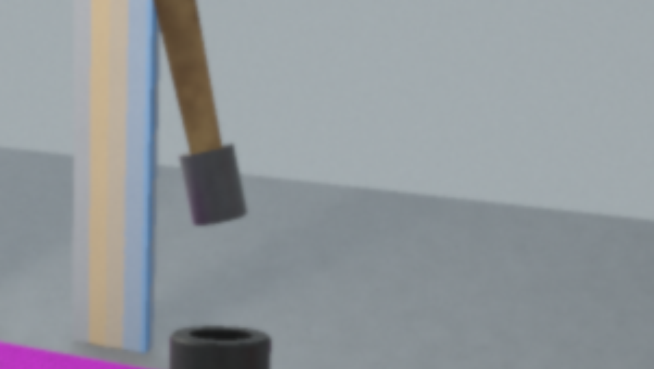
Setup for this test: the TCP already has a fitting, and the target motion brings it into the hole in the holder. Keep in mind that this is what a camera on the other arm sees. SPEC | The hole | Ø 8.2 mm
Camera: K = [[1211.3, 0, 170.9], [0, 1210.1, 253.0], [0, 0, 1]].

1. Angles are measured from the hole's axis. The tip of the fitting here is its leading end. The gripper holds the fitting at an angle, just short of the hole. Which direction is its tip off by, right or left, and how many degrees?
Right, 13 degrees
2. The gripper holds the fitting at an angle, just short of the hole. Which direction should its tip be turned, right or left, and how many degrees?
Left, 13 degrees
